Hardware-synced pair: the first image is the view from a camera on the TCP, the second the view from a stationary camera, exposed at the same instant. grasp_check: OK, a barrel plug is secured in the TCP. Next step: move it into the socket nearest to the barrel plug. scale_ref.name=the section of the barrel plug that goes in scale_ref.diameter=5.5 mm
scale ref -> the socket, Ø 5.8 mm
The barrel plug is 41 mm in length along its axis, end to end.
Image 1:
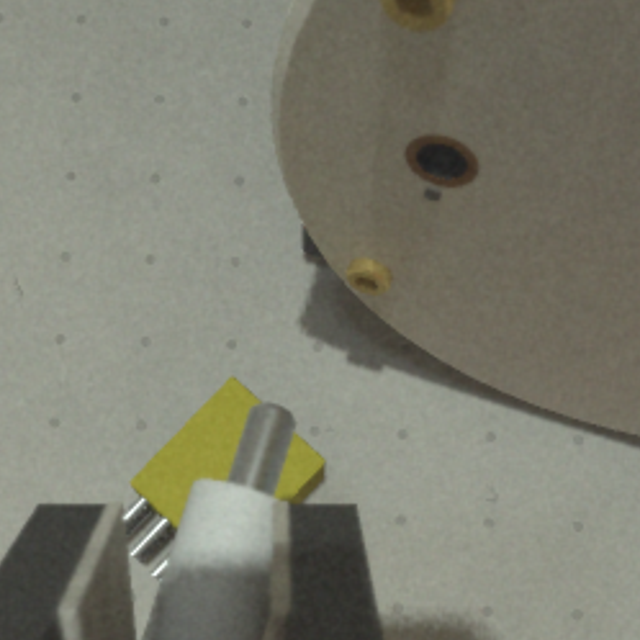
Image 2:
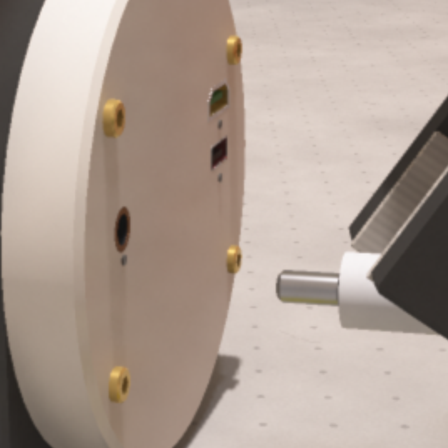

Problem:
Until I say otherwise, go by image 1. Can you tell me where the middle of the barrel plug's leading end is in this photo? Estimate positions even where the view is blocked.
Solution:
[275, 410]

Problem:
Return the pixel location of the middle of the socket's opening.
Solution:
[441, 161]

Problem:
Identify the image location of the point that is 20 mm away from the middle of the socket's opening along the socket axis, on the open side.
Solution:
[386, 328]

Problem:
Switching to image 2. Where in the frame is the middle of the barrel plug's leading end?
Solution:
[278, 285]

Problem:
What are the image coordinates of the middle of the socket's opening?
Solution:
[122, 229]

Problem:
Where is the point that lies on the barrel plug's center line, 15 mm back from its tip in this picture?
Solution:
[369, 291]

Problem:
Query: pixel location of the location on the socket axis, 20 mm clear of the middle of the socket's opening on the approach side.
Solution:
[230, 238]

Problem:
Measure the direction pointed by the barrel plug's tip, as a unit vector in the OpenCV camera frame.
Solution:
[-0.94, -0.03, 0.34]

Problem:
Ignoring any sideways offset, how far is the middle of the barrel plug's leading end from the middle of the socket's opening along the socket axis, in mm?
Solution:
30.7 mm

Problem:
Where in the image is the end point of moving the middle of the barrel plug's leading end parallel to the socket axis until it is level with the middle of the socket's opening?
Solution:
[105, 269]

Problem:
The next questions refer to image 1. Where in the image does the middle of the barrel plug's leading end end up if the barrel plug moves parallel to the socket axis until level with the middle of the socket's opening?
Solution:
[359, 163]

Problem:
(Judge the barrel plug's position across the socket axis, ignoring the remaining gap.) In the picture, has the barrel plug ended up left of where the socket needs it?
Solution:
Yes

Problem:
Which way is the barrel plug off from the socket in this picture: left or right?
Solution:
left

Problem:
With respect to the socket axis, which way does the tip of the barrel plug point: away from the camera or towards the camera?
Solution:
Away

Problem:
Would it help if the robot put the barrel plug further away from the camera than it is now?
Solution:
No

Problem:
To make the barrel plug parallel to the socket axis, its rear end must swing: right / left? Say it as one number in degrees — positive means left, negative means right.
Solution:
1
